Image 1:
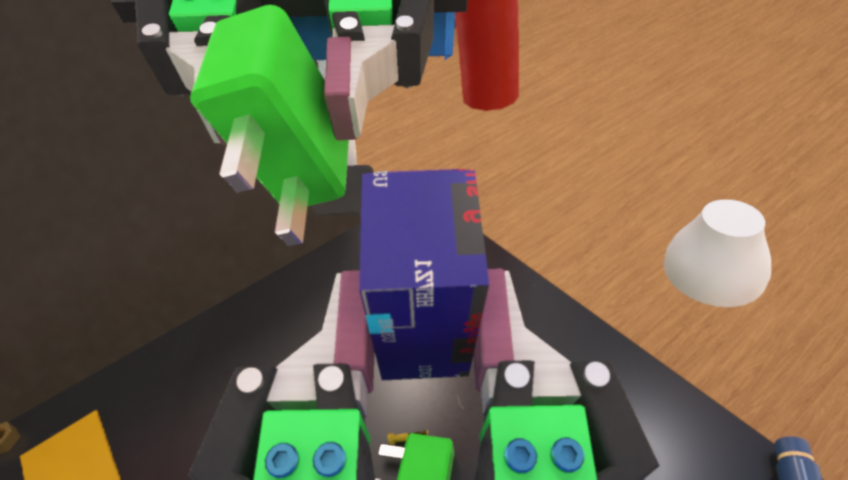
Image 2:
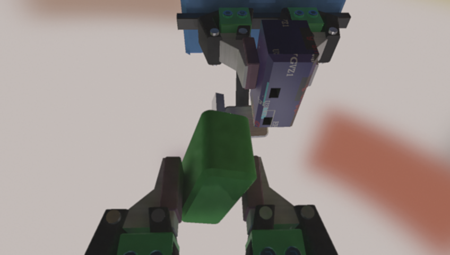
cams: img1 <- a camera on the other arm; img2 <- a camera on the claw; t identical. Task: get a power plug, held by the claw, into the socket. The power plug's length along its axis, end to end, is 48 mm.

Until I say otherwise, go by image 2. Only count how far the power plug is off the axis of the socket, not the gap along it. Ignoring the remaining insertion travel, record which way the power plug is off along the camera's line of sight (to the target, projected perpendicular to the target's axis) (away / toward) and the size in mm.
Toward, 4.3 mm
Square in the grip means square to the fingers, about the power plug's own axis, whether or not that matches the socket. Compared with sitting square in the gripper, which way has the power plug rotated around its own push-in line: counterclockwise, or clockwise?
It has rotated clockwise, by 17 degrees.
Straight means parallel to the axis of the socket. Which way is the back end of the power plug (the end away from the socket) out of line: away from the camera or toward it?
Toward it
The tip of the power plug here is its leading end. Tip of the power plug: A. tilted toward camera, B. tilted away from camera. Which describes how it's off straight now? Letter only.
B
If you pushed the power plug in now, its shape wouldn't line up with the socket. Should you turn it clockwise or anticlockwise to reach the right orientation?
Turn it anticlockwise.
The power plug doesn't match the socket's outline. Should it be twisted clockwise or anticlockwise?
anticlockwise
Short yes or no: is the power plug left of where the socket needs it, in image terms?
Yes
